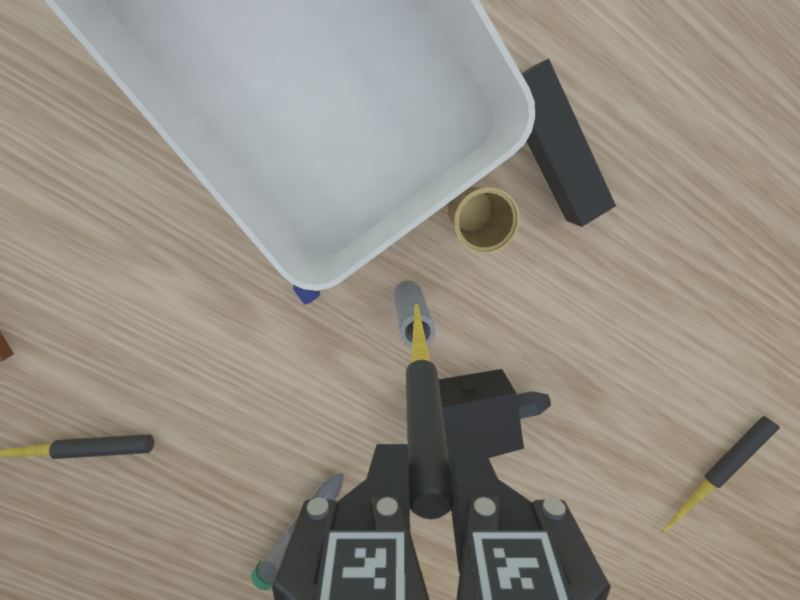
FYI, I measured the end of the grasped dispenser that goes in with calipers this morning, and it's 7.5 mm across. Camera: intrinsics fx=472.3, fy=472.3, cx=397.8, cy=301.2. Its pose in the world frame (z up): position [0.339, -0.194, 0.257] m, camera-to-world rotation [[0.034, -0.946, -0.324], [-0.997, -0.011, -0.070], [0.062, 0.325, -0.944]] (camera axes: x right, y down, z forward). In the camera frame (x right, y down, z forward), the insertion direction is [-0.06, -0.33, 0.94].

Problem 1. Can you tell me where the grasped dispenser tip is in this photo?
(416, 305)

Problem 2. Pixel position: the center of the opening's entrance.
(417, 332)

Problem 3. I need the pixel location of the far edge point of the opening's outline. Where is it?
(421, 343)

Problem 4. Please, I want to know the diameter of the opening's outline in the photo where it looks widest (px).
26 px

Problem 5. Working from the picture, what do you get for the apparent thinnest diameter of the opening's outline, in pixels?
24 px

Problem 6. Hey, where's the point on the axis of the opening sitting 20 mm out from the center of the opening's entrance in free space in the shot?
(422, 350)

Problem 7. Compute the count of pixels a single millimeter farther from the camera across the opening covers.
2.0

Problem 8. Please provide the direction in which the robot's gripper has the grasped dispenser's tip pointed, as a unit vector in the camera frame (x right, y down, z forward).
[0.00, -0.46, 0.89]

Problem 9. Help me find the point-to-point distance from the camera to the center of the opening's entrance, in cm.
21.7 cm

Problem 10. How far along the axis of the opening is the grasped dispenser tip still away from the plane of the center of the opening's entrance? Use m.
0.0014 m

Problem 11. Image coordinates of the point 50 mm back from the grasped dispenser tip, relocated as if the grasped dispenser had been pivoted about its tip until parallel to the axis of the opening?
(430, 353)

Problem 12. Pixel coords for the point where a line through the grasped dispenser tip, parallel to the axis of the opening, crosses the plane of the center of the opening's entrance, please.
(416, 304)

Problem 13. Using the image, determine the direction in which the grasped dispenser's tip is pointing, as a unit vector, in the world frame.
[0.14, -0.06, -0.99]

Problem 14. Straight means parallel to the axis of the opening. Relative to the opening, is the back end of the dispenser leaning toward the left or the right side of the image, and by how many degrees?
Toward the left side, 6 degrees

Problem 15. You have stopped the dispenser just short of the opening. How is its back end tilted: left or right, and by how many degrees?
Left, 6°

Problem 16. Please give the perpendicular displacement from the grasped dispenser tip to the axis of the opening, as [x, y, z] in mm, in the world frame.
[-13.7, -1.4, 0.0]

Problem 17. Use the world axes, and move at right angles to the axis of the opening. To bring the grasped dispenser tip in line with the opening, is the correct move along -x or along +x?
-x

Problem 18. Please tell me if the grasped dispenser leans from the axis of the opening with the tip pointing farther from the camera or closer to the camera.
Closer

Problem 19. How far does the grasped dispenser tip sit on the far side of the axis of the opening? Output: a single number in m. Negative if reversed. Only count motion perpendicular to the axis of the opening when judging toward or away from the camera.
-0.0135

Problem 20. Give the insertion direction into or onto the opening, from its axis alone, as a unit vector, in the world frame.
[0.00, 0.00, -1.00]
